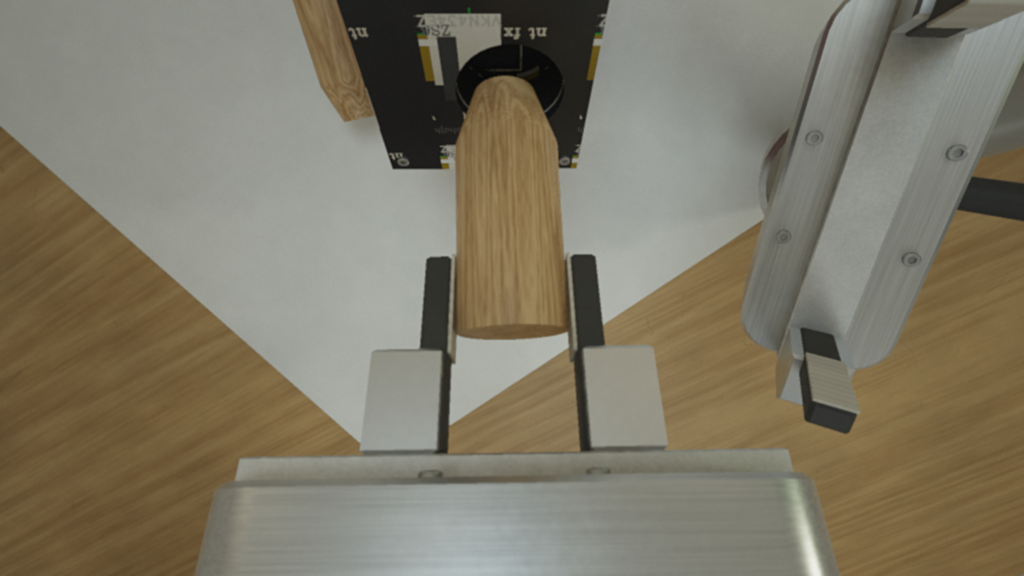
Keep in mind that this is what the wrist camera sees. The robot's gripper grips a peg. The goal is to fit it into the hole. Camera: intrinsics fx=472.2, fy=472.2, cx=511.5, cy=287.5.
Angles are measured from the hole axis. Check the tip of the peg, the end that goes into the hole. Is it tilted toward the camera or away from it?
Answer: Toward the camera
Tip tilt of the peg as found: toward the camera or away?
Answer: As found, the tip is tilted 12° toward the camera.
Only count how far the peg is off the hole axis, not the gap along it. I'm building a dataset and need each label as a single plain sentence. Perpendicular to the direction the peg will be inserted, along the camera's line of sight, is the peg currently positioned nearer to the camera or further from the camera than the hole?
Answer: It is positioned nearer to the camera.
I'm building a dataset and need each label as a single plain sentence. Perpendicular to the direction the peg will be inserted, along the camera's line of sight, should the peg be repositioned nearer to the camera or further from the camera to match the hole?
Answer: It should be repositioned further from the camera.
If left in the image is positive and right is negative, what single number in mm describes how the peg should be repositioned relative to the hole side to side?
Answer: -1.8 mm
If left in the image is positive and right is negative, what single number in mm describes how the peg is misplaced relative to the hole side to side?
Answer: +1.8 mm
